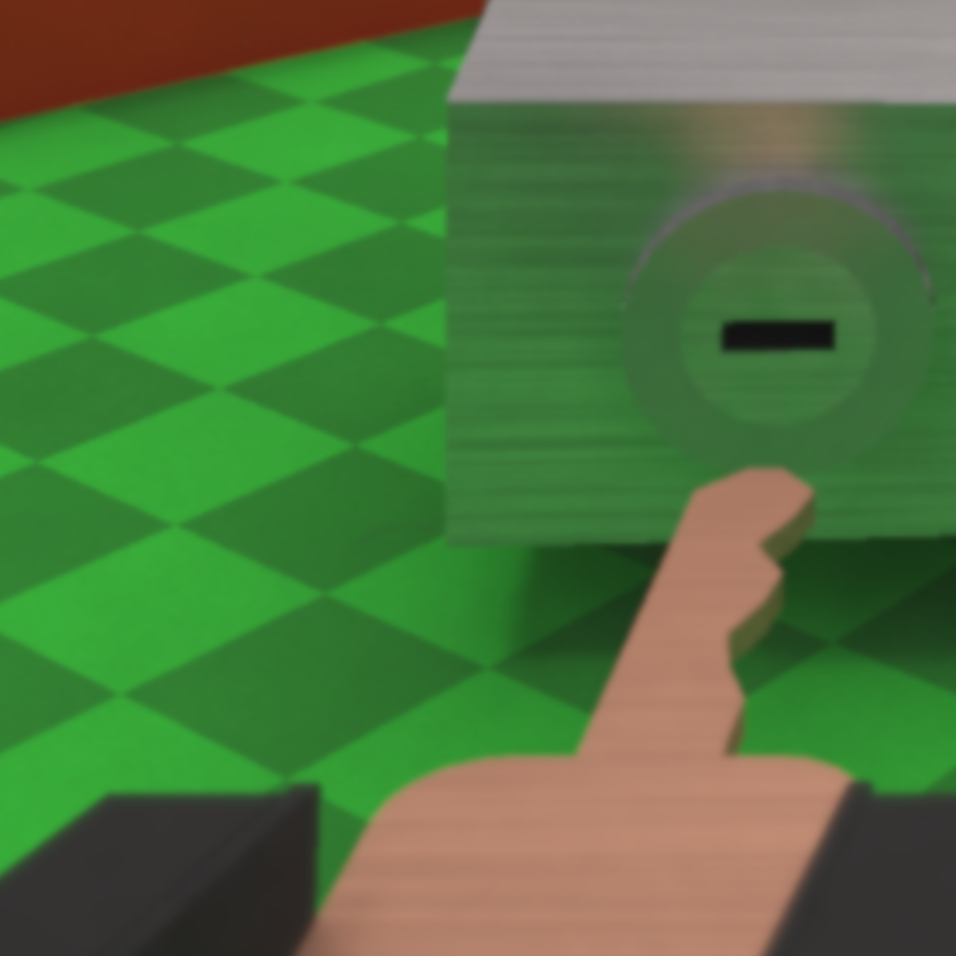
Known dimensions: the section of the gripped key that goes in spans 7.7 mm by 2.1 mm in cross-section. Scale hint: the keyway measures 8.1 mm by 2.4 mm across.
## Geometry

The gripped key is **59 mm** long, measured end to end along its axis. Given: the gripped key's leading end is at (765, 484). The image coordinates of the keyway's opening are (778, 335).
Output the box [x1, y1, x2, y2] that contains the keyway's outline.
[720, 319, 836, 352]
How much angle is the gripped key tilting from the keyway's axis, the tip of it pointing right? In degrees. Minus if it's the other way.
8
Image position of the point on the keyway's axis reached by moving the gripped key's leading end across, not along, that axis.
(766, 484)
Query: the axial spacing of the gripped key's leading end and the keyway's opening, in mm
22.8 mm
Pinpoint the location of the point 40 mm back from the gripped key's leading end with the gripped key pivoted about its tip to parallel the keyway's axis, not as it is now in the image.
(735, 860)
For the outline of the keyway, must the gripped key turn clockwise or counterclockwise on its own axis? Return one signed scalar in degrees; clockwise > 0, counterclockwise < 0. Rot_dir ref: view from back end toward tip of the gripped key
3
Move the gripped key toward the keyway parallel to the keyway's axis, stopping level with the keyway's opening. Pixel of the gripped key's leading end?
(777, 335)
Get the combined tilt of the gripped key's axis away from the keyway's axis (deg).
8 degrees
